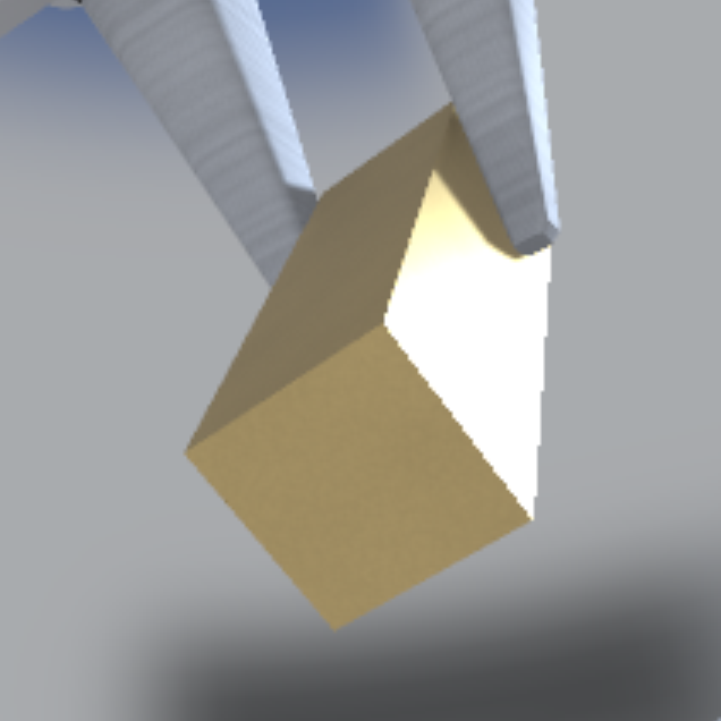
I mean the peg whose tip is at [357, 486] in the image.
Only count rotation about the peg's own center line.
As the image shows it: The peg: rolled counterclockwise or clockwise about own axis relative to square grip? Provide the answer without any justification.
Counterclockwise
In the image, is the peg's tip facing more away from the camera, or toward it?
Toward
